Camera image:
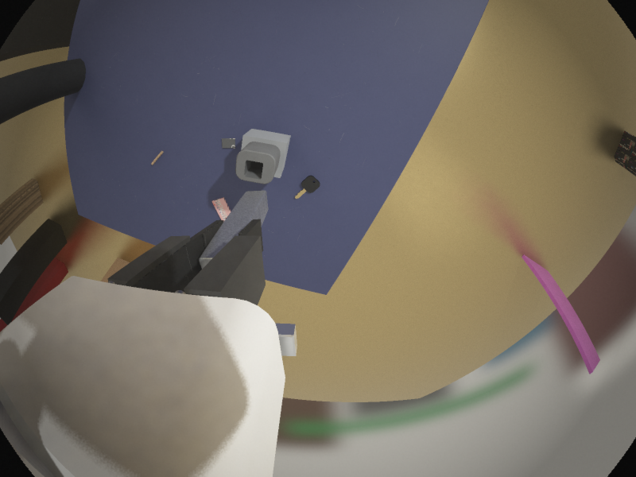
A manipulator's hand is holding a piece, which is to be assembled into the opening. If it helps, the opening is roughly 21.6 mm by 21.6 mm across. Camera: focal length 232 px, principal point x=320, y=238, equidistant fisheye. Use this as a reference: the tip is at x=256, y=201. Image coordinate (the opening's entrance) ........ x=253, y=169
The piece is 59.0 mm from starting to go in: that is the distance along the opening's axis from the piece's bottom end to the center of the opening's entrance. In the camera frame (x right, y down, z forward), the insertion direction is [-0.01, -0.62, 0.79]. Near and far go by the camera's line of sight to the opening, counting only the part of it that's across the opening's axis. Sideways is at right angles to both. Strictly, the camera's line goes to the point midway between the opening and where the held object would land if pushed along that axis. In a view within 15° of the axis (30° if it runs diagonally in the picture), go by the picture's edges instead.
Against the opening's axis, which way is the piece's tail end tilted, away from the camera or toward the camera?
Toward
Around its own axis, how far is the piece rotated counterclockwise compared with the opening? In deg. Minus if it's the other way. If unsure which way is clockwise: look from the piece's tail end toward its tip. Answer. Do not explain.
14
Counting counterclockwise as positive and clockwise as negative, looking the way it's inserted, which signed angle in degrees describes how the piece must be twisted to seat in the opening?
-14°
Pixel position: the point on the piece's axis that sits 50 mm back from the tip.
x=243, y=224
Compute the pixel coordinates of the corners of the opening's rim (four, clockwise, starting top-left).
x=245, y=159, x=263, y=163, x=261, y=179, x=243, y=176
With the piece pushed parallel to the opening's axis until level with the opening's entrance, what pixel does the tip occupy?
x=268, y=177
